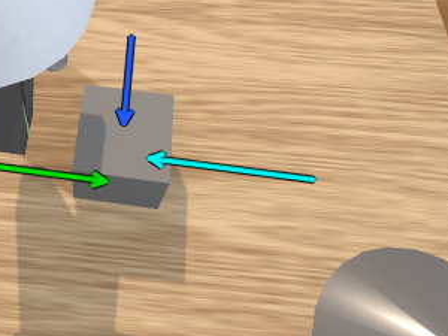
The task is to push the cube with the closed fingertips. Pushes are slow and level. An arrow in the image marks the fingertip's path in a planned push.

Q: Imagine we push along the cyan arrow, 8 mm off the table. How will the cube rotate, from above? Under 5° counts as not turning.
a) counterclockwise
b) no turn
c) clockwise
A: b
